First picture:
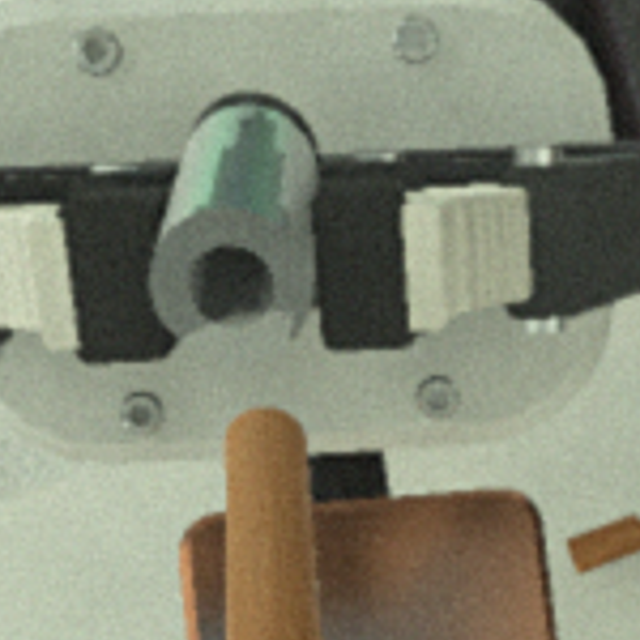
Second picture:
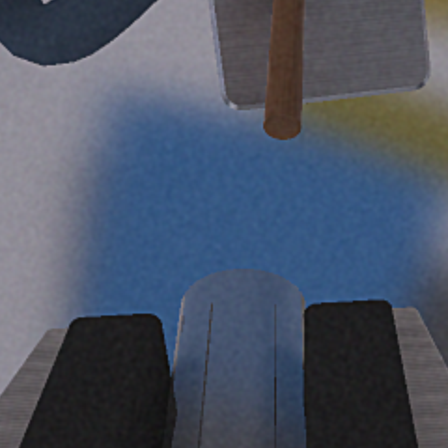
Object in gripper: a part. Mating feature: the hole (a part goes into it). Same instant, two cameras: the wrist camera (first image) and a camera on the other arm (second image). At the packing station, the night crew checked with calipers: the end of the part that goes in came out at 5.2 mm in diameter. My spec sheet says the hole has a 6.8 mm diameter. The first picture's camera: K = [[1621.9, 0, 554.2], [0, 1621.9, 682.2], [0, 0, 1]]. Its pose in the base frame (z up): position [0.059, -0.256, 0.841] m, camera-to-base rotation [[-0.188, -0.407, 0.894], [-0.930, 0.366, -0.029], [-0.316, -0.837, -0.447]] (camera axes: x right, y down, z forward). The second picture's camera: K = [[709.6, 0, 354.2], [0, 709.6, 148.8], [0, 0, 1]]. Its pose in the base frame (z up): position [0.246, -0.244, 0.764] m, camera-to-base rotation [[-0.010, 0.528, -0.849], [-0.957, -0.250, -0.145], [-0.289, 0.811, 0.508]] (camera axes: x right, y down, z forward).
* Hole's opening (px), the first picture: (231, 287)
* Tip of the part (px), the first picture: (265, 441)
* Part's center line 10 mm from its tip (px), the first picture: (269, 533)
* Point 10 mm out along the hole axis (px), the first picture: (223, 333)
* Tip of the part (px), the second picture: (282, 127)
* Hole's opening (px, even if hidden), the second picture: (243, 308)
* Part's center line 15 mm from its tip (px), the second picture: (286, 53)
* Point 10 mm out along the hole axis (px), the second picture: (247, 236)
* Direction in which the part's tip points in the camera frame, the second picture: [0.03, 0.75, -0.66]
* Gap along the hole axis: 30 mm
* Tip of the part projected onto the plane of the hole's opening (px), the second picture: (282, 308)
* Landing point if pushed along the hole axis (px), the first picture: (281, 280)
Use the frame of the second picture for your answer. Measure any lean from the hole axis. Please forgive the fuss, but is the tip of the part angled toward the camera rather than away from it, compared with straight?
No
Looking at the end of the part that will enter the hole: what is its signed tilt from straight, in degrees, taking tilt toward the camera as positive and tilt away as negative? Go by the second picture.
-8°
